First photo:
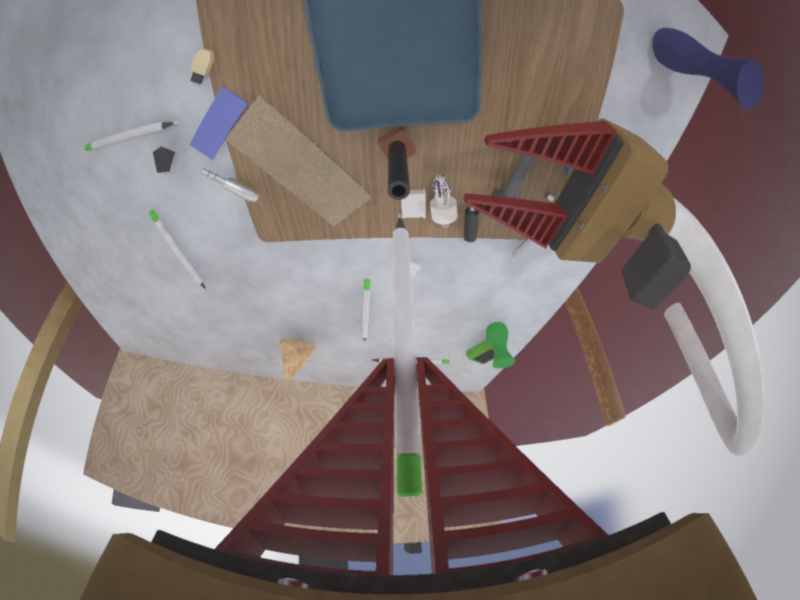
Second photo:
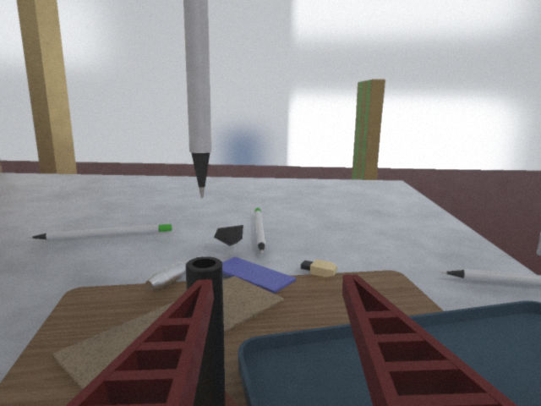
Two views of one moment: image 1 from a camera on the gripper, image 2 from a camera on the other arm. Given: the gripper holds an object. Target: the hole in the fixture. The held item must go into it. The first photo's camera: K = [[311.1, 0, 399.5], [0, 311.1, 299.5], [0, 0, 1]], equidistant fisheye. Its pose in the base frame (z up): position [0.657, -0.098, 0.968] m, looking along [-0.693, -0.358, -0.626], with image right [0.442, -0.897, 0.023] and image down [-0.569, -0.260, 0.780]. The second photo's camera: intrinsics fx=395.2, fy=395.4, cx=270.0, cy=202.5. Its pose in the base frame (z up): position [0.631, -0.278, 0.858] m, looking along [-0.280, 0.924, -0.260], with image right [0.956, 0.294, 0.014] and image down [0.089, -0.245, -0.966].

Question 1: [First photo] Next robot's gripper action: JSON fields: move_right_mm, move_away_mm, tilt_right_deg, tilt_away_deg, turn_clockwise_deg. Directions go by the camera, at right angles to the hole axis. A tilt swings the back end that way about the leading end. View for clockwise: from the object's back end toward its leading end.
{"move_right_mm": 0.1, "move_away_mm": 0.0, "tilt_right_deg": 0, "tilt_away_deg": 0, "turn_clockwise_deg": 0}
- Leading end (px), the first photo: (399, 214)
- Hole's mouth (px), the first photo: (398, 191)
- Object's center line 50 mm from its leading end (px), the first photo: (402, 278)
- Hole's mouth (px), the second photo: (204, 263)
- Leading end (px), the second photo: (202, 198)
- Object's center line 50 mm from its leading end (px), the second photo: (197, 58)
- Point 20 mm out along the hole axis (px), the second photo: (202, 215)
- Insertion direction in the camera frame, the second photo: [-0.01, 0.97, 0.26]
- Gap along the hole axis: 2.67 cm
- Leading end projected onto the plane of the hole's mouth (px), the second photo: (204, 263)
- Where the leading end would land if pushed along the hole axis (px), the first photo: (398, 190)
